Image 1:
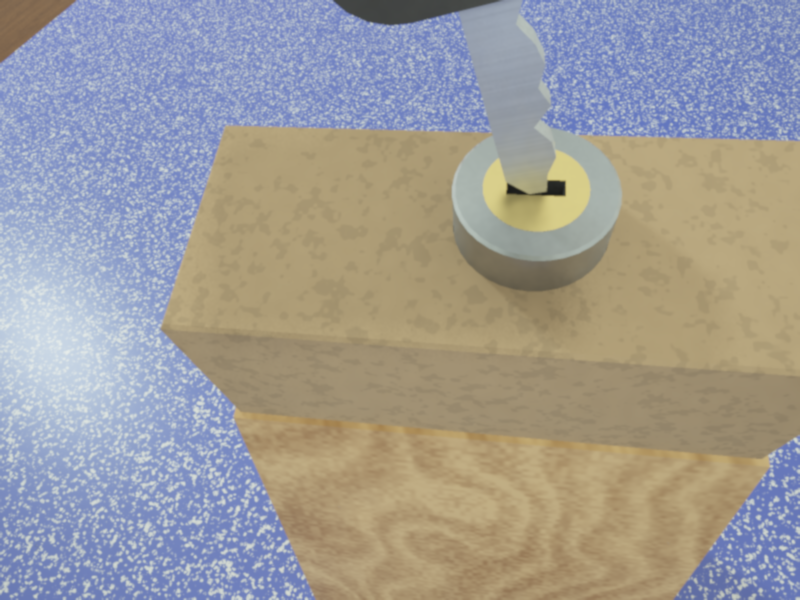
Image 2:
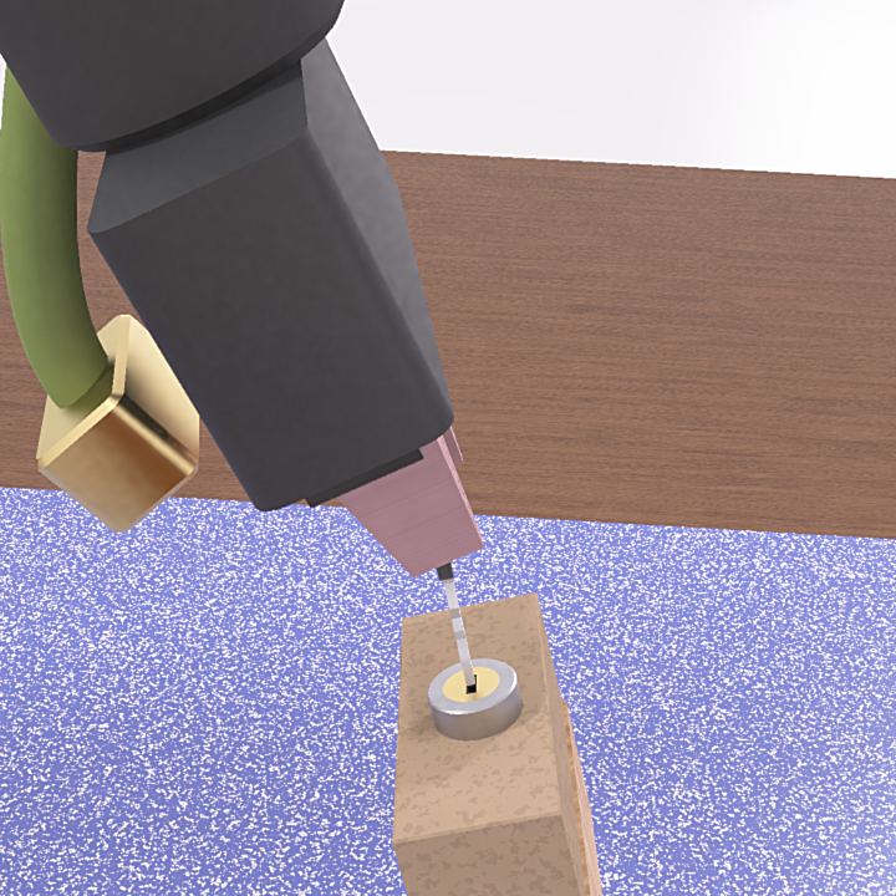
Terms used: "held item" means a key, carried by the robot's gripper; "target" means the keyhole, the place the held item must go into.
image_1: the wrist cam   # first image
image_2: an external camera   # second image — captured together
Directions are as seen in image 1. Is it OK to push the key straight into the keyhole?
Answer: Not yet. Tilt the key's tail end 13° to the right, pivoting on its leading end. Twist it 5° clockwise, as seen from its tail end. Then slide it straight in.
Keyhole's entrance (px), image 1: [535, 187]
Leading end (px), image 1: [537, 185]
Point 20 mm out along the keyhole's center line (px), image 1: [555, 53]
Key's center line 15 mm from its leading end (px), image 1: [517, 92]
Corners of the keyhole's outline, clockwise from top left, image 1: [506, 178], [565, 180], [565, 196], [505, 194]
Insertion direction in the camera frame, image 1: [0.09, 0.47, 0.88]
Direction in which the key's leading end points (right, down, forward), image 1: [0.31, 0.48, 0.82]
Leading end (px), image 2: [470, 683]
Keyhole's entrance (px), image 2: [471, 684]
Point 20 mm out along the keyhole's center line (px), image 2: [451, 607]
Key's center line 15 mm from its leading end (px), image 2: [456, 619]
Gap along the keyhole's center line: 0.4 mm
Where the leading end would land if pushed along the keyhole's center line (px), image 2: [471, 684]
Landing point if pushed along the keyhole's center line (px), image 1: [537, 187]
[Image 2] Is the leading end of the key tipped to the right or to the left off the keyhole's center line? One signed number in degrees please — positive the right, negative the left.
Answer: -2
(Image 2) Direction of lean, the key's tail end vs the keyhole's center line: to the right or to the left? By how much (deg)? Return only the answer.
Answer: Right, 2°
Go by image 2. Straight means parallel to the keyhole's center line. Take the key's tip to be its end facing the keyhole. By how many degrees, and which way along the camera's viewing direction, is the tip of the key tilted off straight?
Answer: 13° toward the camera
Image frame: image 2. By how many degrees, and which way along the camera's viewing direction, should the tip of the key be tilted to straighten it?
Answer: 13° away from the camera
